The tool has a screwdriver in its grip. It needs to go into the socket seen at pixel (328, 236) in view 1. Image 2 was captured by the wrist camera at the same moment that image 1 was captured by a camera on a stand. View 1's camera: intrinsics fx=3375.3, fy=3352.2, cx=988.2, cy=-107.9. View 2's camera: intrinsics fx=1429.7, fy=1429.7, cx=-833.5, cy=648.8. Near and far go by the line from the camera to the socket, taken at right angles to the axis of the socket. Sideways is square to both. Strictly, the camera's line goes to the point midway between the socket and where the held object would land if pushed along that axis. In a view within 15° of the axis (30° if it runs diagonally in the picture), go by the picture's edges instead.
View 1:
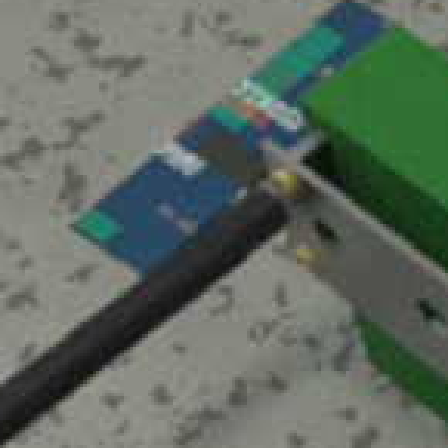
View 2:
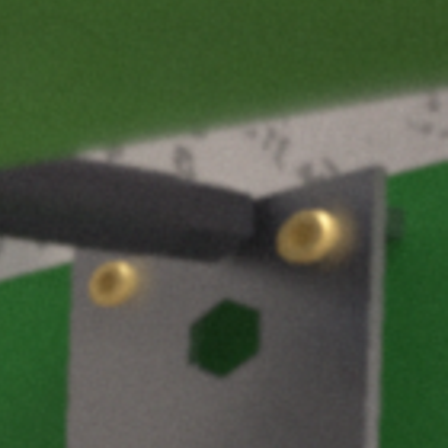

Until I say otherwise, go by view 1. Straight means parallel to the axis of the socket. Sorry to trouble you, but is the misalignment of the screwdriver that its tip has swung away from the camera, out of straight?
Yes
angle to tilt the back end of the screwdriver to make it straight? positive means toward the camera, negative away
-3°
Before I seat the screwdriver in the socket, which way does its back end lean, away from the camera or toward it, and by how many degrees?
Toward the camera, by 3 degrees.
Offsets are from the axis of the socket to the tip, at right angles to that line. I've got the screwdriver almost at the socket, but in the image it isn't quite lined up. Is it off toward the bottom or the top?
top
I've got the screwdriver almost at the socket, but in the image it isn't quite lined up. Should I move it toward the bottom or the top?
bottom
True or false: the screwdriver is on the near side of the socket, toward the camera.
False
